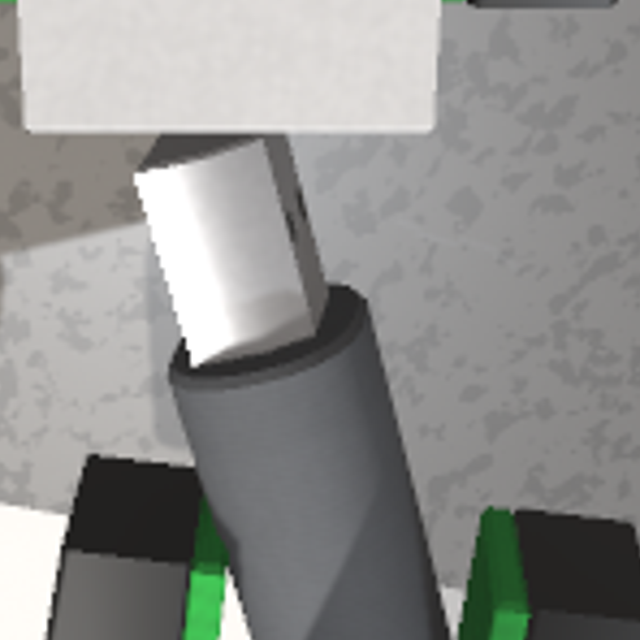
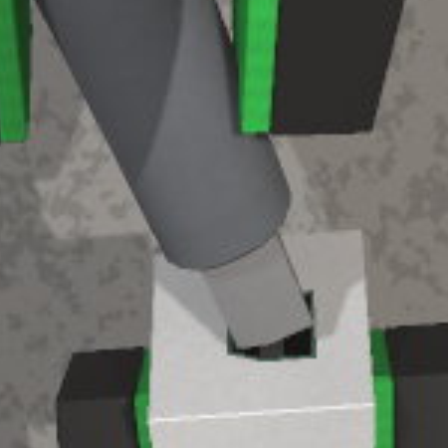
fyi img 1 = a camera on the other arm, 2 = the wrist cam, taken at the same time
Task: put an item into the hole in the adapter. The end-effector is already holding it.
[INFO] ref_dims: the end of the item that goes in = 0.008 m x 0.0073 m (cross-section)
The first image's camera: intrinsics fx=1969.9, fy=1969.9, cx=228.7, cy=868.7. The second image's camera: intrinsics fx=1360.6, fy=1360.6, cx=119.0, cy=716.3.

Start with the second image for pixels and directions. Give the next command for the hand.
Swing the item's rear end 16 deg to the right, pivoting on its tip. Turn it 11 deg clockwise, as seen from its rear end. Shift the item 1 mm further from the camera. Then guide it straight in.
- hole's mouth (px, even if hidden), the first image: [207, 77]
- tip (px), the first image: [209, 132]
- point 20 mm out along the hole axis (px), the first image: [209, 414]
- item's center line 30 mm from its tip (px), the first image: [338, 585]
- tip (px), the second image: [269, 316]
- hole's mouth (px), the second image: [271, 327]
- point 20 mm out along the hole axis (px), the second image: [259, 149]
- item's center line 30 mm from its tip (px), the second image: [144, 39]
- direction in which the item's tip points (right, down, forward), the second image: [0.41, 0.50, 0.76]
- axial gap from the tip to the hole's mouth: 3 mm
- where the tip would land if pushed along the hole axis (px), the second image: [270, 336]
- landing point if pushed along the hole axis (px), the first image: [208, 83]
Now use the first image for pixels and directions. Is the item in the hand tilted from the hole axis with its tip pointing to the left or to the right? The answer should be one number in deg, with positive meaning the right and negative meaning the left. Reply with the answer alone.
-16
